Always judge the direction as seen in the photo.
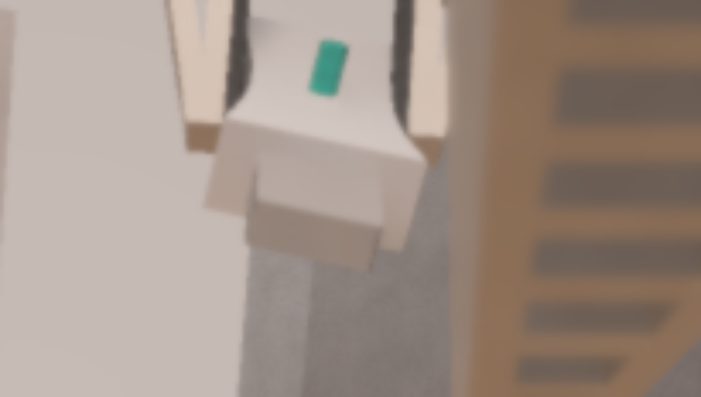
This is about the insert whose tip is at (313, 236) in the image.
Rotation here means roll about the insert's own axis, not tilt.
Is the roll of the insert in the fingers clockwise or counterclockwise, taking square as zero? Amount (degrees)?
clockwise, 9 deg
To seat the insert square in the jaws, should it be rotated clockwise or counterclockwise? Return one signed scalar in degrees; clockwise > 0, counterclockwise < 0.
-9
